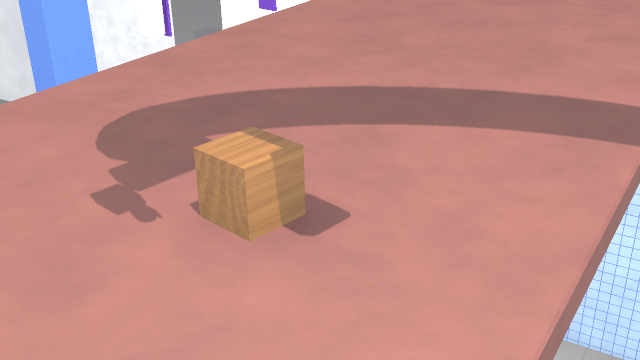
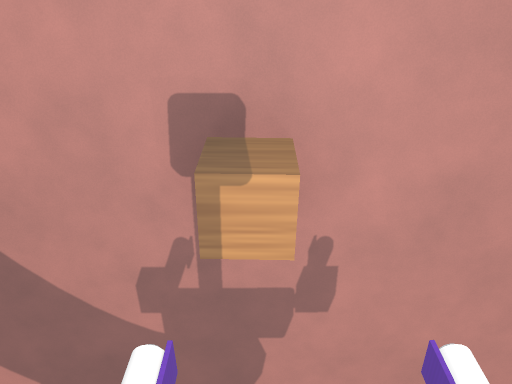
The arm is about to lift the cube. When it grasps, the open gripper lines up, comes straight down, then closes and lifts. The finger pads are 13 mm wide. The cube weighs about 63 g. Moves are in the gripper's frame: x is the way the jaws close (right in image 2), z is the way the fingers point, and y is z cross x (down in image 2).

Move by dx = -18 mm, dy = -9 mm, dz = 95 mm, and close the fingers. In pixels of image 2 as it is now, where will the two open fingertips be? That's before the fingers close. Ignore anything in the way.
(174, 182) and (319, 181)

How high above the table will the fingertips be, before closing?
31 mm

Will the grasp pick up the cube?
Yes

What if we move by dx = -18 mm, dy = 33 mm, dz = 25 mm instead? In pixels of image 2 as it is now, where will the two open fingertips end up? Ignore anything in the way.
(152, 361) and (338, 360)

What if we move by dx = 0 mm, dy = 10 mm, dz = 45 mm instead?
(199, 279) and (378, 278)

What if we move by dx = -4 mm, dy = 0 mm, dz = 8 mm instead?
(169, 333) and (402, 332)

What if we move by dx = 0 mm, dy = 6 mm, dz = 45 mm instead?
(198, 273) and (380, 272)
